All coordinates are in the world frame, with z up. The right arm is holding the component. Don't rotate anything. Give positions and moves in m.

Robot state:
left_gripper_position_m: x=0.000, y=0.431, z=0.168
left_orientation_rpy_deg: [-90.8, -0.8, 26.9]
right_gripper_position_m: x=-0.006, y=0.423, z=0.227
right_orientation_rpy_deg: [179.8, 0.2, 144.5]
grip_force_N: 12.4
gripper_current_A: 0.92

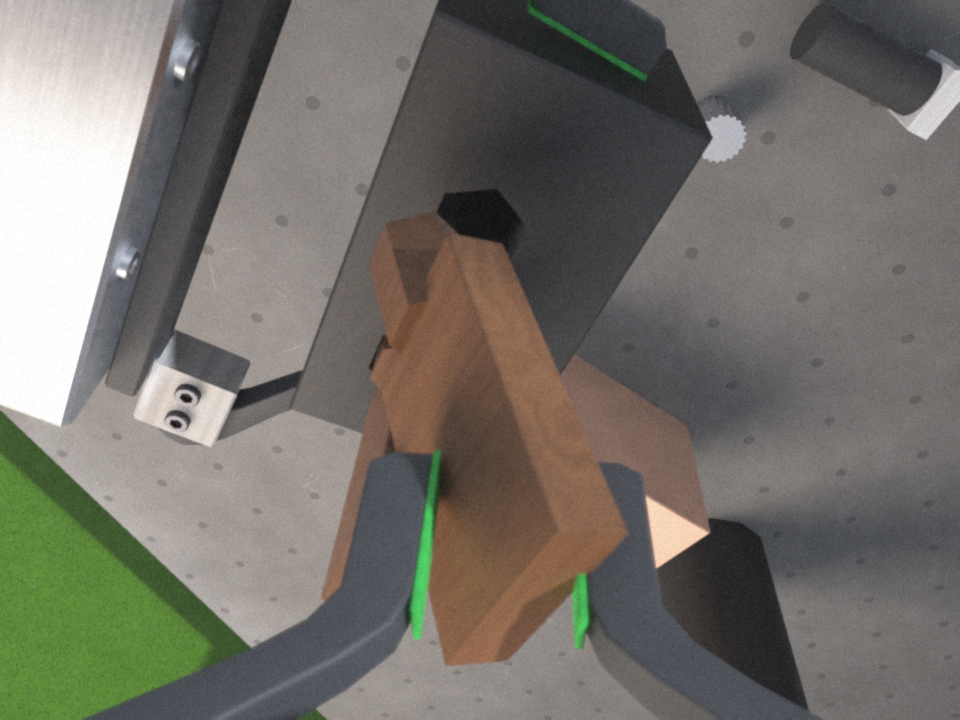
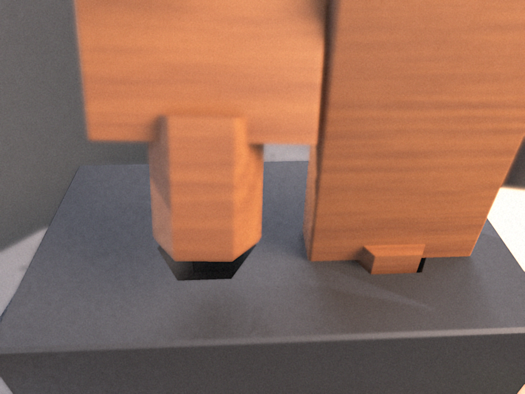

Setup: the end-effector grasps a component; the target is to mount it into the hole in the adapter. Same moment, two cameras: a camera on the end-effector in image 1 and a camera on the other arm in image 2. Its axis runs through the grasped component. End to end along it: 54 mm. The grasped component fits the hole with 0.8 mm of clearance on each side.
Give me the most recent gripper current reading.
0.92 A
